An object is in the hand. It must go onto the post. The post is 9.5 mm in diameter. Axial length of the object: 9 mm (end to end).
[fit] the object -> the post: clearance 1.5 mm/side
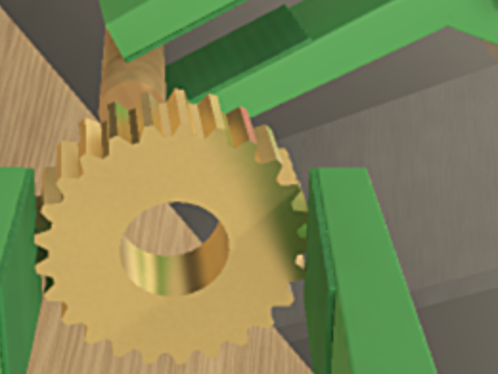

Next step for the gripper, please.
Swing the object's tail end 3° left, pivoting on its leading end. Move the object 4.7 mm left. Then push it straight on.
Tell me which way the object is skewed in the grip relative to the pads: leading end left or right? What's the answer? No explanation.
Left
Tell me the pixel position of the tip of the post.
(132, 112)
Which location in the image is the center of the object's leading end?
(169, 211)
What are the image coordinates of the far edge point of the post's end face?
(133, 142)
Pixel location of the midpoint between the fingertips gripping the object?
(172, 234)
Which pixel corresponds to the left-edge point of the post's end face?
(98, 112)
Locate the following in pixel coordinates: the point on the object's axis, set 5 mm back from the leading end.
(172, 231)
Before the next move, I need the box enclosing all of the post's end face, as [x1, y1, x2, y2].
[99, 81, 166, 142]
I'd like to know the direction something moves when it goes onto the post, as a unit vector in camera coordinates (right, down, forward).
[-0.04, -0.46, 0.89]
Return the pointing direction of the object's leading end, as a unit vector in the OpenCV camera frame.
[-0.09, -0.46, 0.88]
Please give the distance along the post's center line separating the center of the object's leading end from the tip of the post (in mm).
28.4 mm
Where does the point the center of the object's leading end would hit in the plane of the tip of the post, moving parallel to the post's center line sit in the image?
(165, 113)
